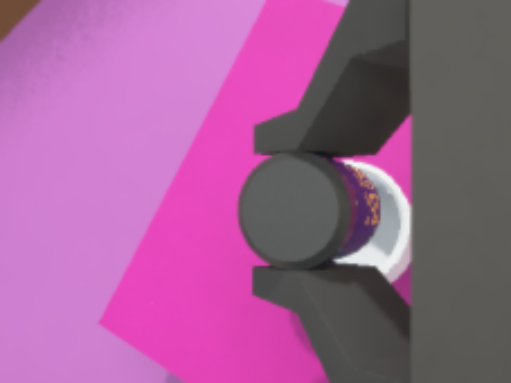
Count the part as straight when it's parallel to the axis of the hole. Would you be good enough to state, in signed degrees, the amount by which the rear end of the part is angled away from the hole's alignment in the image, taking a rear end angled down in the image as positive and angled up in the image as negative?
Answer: +11°

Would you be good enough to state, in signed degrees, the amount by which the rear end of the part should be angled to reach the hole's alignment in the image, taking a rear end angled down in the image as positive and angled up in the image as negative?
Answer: -11°

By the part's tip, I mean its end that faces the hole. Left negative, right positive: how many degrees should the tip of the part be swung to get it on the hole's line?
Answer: -2°

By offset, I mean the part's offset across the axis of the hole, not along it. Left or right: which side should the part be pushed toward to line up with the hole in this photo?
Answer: left
